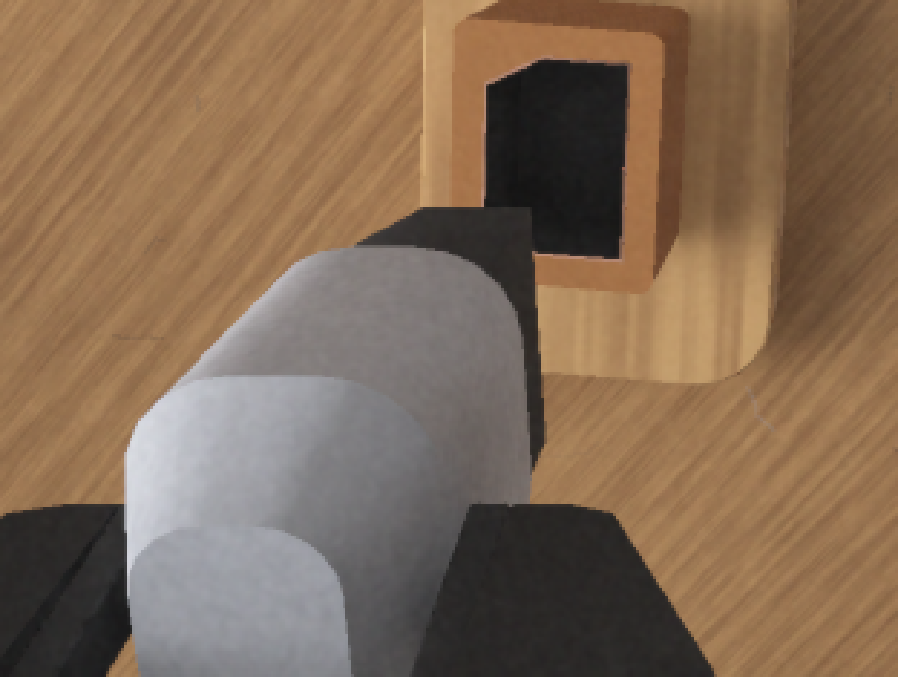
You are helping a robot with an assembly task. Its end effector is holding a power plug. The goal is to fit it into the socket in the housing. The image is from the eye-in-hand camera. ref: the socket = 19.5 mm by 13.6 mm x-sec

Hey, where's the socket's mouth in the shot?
(554, 158)
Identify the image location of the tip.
(452, 325)
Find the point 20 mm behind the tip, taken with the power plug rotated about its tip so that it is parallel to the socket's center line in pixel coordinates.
(328, 470)
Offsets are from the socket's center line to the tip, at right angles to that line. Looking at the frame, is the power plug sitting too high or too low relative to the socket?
Too low
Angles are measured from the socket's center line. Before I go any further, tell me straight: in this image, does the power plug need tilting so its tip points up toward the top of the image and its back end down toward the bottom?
No
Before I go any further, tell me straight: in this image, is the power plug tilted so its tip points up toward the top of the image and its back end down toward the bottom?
Yes
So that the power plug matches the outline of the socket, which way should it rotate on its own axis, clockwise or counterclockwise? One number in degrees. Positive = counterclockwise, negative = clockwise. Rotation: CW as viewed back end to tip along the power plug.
-4
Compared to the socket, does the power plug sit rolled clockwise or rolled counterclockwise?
counterclockwise
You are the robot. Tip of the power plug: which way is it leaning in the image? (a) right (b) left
b
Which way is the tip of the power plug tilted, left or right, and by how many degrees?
Left, 2 degrees
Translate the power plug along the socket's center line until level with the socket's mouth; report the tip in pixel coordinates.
(563, 193)
